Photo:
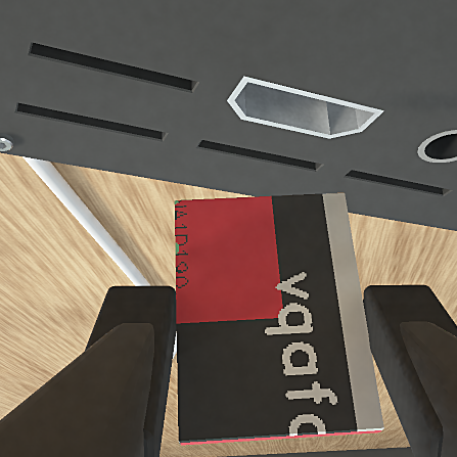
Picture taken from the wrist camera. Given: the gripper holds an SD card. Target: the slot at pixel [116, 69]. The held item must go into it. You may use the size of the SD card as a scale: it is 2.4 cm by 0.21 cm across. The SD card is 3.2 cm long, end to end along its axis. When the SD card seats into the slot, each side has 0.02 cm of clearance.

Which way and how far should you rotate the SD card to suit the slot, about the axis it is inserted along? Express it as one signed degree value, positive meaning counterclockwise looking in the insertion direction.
-23°
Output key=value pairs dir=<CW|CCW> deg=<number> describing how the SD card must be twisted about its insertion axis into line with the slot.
dir=CW deg=23
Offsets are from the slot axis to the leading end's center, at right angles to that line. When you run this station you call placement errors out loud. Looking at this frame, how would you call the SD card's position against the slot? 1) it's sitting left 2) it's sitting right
2
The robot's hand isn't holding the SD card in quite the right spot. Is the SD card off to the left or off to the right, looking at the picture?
It's off to the right.
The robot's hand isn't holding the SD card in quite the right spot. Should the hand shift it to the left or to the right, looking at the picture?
It should shift it to the left.
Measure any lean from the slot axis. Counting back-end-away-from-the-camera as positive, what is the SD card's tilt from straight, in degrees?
-2 degrees
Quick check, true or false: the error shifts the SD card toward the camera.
False
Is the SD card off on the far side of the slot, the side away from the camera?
Yes
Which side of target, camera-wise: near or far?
Far.
